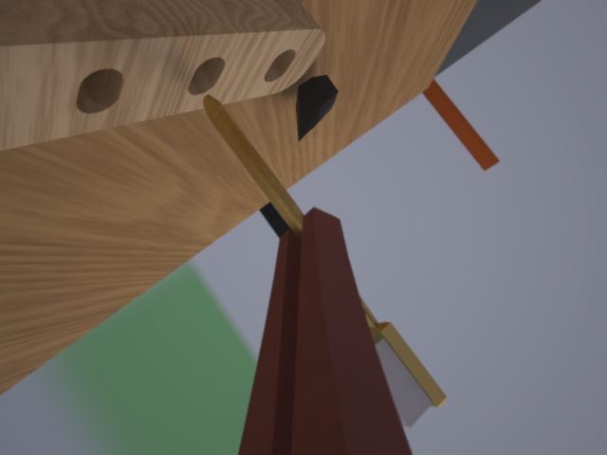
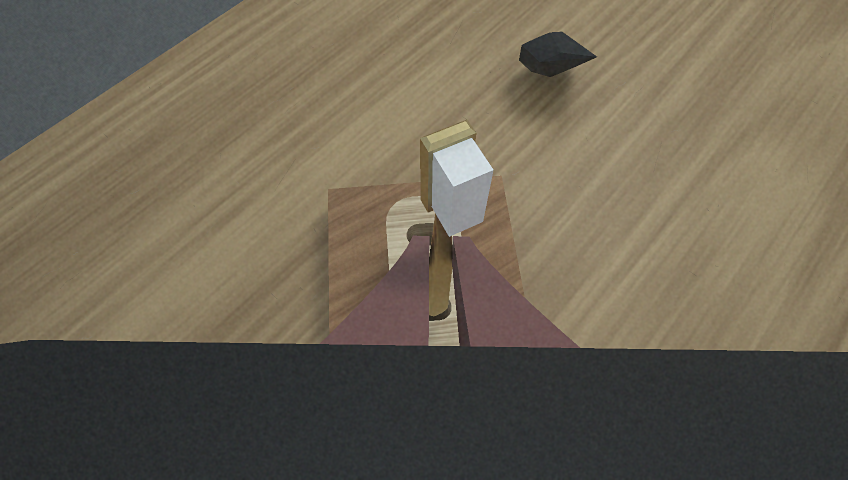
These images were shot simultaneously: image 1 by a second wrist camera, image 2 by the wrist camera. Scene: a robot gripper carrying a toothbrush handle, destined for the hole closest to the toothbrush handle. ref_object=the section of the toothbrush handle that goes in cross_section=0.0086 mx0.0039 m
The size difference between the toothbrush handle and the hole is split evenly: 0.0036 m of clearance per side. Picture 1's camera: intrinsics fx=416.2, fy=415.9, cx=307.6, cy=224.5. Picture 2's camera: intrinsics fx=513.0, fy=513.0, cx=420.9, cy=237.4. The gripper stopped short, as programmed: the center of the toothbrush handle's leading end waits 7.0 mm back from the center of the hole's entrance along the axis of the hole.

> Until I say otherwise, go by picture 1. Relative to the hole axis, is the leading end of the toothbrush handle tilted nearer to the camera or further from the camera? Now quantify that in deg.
nearer, 1°
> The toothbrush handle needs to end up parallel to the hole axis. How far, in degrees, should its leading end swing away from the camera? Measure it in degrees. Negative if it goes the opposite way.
+1
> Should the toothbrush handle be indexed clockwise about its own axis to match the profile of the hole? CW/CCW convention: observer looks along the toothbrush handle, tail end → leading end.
yes
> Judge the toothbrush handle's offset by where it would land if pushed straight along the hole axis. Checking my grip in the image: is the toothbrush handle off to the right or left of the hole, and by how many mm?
Left, 4.1 mm
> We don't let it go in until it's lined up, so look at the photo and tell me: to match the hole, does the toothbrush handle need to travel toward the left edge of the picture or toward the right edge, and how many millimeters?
Toward the right edge, 4.1 mm
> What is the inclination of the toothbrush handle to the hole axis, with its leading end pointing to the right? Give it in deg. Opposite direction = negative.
-1
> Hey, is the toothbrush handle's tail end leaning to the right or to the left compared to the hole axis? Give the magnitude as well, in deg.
right, 1°
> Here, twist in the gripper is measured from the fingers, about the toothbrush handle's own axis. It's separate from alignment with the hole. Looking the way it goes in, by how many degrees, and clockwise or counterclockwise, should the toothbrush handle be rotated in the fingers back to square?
It should be rotated 27° clockwise back to square.
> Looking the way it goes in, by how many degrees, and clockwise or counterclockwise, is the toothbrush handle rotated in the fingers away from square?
It's rotated 27° counterclockwise away from square.
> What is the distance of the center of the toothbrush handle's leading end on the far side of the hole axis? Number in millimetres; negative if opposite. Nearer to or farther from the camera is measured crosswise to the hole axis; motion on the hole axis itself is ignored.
-1.9
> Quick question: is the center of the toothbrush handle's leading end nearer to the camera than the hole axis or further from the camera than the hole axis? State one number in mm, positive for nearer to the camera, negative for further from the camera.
+1.9
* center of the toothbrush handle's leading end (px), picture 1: (206, 100)
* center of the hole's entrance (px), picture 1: (206, 76)
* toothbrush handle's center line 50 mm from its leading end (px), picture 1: (306, 233)
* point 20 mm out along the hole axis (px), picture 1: (243, 128)
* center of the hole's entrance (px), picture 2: (432, 307)
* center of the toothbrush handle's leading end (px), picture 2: (437, 311)
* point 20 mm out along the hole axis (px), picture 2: (433, 290)
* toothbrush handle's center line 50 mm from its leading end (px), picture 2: (440, 256)
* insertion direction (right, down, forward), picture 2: [0.00, 0.45, 0.90]
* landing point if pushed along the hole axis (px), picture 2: (436, 317)
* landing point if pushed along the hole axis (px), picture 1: (193, 81)
